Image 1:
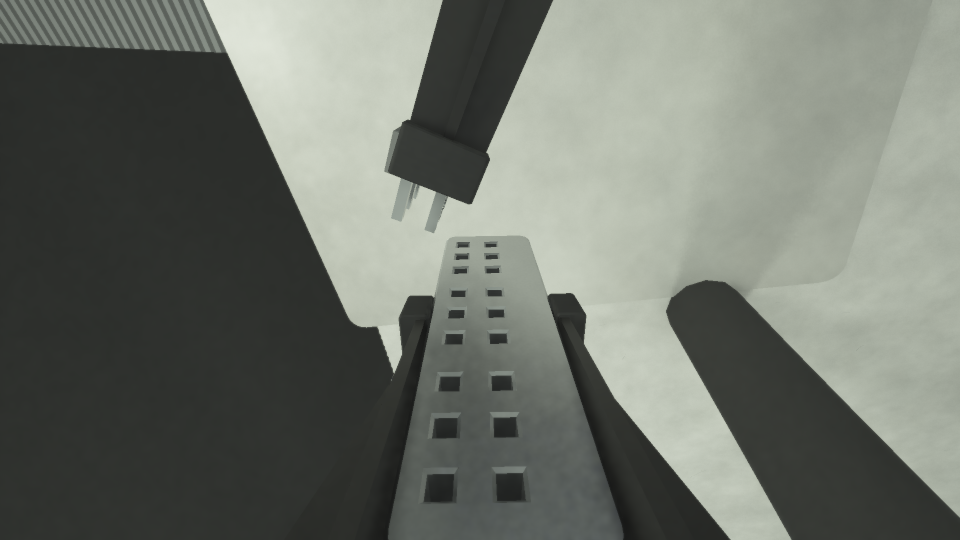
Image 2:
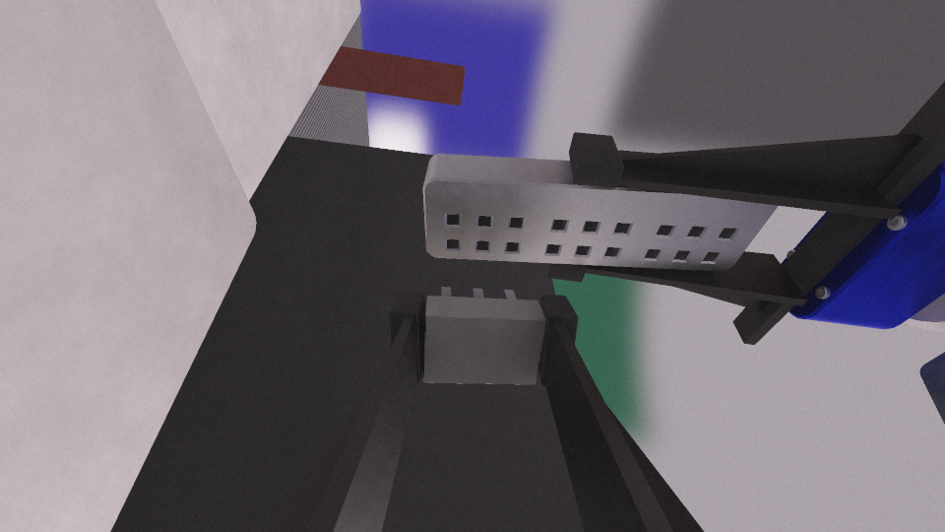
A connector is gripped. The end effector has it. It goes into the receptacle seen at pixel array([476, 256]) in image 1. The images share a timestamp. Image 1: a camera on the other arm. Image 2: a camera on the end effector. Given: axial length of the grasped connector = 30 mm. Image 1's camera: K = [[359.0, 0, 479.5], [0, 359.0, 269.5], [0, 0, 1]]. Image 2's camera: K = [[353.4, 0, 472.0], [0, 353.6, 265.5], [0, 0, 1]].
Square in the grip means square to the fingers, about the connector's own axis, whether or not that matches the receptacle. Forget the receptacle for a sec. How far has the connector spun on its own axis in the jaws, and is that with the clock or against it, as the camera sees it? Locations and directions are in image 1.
4 degrees with the clock
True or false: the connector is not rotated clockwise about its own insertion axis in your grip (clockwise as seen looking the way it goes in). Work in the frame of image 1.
False
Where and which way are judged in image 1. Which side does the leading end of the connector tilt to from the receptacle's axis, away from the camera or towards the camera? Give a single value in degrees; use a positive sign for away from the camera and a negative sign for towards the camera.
7
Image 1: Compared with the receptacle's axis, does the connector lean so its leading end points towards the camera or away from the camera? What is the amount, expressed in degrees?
away, 7°
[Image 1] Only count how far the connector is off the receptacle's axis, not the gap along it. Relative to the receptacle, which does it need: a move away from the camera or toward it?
toward
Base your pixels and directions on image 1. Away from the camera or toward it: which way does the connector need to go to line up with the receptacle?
toward
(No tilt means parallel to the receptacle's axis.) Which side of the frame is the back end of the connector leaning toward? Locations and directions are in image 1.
Right
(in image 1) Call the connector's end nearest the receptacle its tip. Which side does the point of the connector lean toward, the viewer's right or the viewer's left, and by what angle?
The viewer's left, 20°
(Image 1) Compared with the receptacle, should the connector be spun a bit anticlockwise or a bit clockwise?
anticlockwise
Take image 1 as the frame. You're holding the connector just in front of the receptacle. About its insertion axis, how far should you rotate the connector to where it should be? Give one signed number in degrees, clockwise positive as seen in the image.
-3°
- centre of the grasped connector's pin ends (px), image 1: (420, 211)
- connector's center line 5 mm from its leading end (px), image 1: (424, 199)
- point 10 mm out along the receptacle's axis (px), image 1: (476, 232)
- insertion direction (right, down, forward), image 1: [0.02, 0.89, 0.45]
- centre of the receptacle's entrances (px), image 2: (483, 234)
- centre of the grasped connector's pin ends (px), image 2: (475, 306)
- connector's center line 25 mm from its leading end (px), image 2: (482, 343)
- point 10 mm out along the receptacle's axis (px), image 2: (483, 251)
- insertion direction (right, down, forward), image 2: [0.02, -0.68, 0.73]
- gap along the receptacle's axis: 18.2 mm
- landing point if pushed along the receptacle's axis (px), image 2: (476, 273)
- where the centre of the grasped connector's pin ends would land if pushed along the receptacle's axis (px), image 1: (424, 255)
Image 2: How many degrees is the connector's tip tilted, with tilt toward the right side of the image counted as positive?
-6°
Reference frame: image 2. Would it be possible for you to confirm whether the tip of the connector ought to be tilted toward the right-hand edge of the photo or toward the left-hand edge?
It ought to be tilted toward the right-hand edge.
